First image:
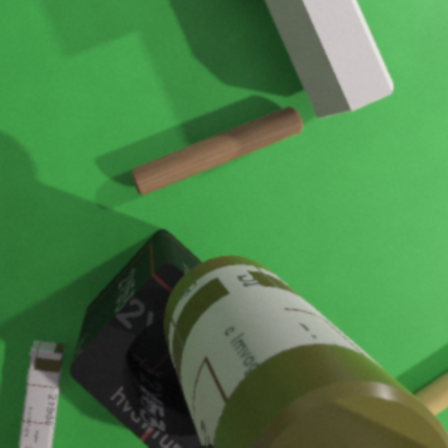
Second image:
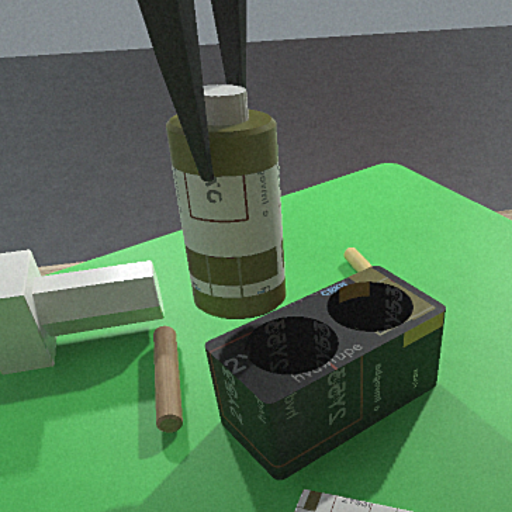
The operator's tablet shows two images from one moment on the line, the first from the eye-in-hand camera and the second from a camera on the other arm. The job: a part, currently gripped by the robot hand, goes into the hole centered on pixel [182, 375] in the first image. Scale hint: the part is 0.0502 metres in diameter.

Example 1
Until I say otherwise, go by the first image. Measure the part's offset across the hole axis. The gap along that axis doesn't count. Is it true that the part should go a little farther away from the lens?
Yes
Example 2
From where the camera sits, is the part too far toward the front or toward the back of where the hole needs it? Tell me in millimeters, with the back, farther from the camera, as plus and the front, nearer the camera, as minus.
-26 mm
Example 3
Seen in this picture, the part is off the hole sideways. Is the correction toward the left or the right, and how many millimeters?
Toward the left, 23 mm
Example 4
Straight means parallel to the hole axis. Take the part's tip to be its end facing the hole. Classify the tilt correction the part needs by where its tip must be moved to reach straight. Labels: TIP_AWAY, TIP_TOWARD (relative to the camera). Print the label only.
TIP_AWAY
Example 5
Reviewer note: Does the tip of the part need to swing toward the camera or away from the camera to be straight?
The tip needs to swing 2° away from the camera.
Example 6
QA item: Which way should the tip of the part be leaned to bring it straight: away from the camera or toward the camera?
The tip should be leaned 2° away from the camera.
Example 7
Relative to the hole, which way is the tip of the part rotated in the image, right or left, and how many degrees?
Left, 6 degrees
